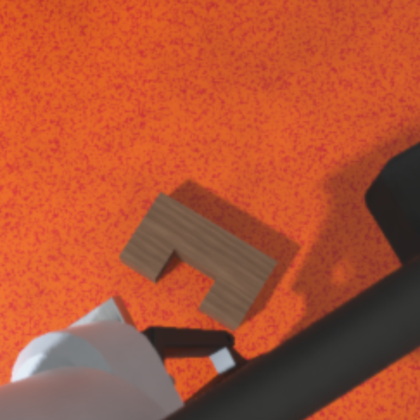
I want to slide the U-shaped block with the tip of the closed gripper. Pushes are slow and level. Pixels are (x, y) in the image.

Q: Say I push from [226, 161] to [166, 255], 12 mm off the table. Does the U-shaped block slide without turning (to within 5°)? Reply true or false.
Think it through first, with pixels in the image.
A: In the image, it goes mostly down.
The center of mass is at [199, 258].
The push's line passes left of the center of mass.
Pushing down, left of the center of mass, turns it counterclockwise.
Answer: false
